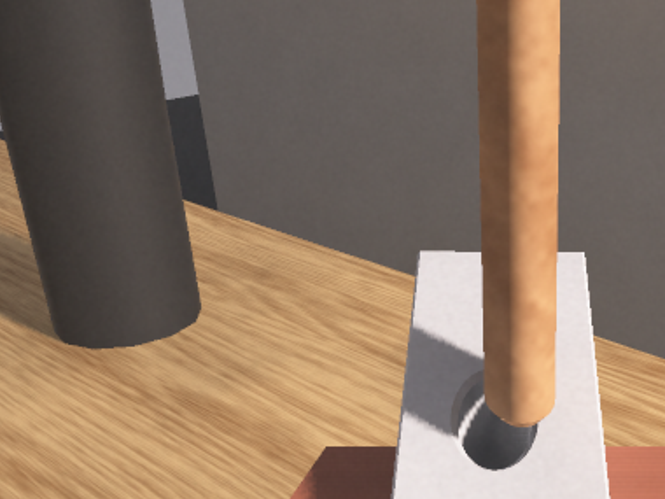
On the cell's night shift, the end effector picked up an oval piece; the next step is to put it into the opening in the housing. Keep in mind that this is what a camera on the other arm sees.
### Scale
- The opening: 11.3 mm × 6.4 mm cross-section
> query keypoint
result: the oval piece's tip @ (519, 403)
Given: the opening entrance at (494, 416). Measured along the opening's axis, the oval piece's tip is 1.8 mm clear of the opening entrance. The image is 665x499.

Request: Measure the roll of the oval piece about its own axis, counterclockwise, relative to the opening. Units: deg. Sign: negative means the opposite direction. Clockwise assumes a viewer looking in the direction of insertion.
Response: +4
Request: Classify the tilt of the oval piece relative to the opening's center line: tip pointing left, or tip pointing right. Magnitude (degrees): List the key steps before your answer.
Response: Tip at (519, 403)
30 mm back along its center line: (518, 25)
If it were straight, that would be at (525, 64)
The difference has a component of 6.5 px left
At about 14.73 px/mm, that's 6.5 / 14.73 = 0.4 mm
Its tail end leans asin(0.4 / 30) = 1° that way, so its tip points right
=> Right, 1 deg
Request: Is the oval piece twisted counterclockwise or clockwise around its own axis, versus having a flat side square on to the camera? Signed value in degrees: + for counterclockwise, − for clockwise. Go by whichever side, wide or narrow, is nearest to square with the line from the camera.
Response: +4
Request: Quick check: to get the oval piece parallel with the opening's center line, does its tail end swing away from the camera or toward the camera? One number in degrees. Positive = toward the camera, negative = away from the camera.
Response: +20
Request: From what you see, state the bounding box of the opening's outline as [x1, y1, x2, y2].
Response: [457, 372, 531, 464]
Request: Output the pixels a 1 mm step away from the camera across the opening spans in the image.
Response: 8.2
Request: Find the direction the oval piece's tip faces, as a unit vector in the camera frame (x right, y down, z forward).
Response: [0.01, 0.91, 0.41]
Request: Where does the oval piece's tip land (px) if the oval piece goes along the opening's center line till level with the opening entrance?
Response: (519, 417)
